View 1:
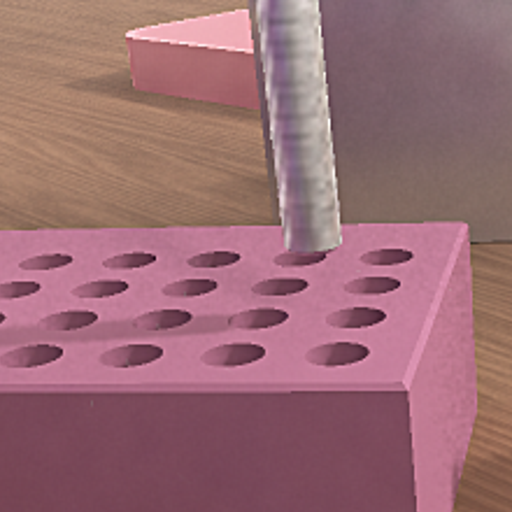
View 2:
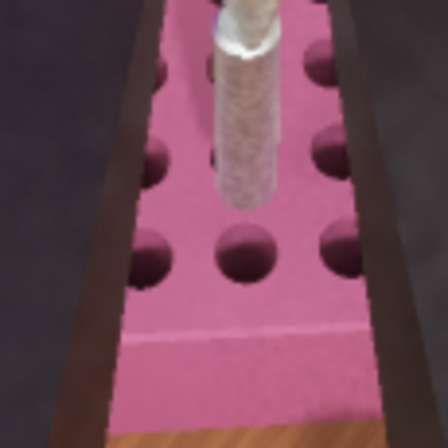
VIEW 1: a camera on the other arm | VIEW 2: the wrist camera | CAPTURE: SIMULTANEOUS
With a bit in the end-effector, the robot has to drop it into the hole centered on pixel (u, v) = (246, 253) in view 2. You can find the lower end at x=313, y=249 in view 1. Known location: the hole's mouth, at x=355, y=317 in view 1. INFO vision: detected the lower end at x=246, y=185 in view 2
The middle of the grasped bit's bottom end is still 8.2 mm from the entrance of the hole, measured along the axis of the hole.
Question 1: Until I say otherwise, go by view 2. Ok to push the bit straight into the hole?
No. Shift the bit 4.2 mm towards the camera. Then slide it straight in.

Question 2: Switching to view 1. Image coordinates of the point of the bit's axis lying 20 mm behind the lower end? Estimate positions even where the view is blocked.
x=293, y=67

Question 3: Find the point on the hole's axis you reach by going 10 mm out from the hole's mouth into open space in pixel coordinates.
x=347, y=233

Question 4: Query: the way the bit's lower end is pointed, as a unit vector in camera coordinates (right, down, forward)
[0.05, 0.87, 0.49]

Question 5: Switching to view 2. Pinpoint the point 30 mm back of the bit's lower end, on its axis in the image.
x=246, y=41

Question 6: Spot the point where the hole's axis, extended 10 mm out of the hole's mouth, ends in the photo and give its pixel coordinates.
x=246, y=213

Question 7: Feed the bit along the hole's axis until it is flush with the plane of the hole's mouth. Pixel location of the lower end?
x=246, y=217

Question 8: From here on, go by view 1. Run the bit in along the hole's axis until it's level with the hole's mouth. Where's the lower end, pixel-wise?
x=320, y=317
